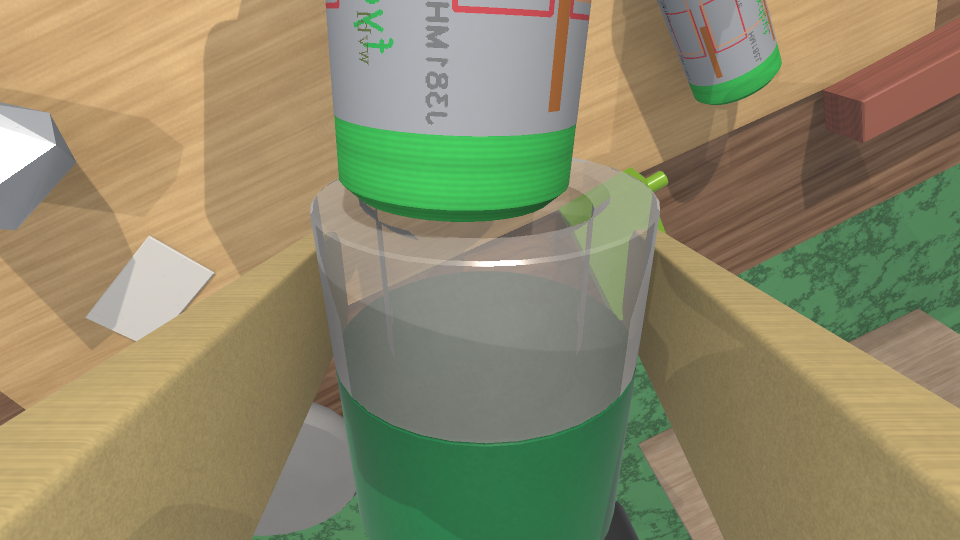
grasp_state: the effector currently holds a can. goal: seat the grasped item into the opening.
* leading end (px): (454, 189)
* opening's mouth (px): (484, 190)
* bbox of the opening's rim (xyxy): [373, 162, 595, 231]
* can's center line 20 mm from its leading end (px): (458, 23)
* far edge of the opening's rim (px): (481, 162)
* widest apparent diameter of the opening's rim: 221 px
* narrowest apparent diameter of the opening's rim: 69 px
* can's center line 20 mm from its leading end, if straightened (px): (449, 23)
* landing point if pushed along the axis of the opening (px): (455, 201)
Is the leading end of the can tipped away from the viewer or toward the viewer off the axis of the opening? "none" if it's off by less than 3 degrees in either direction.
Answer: none
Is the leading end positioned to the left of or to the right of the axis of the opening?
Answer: left
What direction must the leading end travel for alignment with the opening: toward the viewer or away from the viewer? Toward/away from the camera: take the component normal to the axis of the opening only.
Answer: away
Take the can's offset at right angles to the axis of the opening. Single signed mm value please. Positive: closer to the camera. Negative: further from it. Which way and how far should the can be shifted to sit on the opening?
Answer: -4.6
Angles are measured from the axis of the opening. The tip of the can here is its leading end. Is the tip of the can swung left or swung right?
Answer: It's swung left.
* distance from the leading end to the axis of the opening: 6.2 mm
